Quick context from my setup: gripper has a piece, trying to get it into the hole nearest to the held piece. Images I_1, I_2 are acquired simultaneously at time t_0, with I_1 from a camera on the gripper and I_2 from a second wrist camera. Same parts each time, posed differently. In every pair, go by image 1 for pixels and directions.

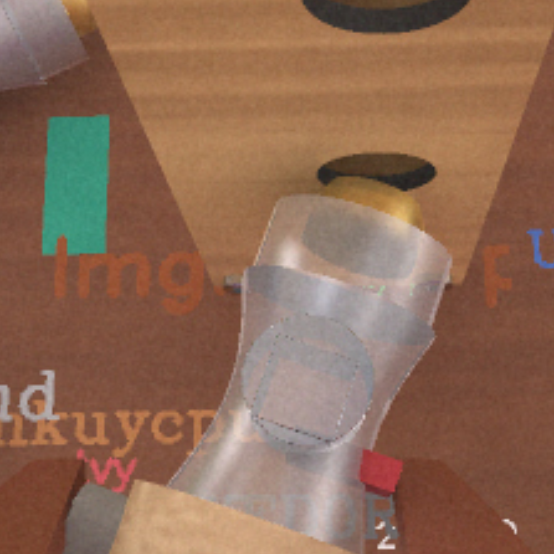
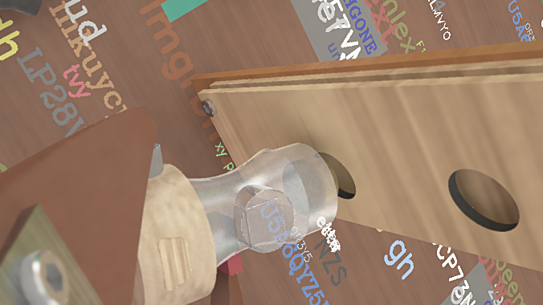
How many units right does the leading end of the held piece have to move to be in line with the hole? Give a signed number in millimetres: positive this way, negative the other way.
0.1

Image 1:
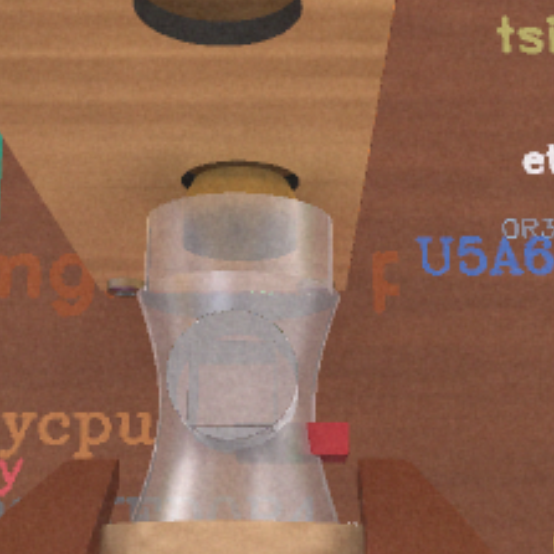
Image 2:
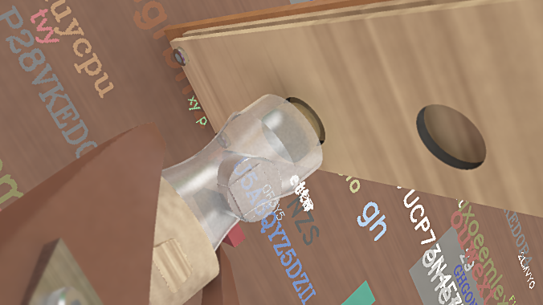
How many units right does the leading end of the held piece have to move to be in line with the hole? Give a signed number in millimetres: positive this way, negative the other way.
0.0
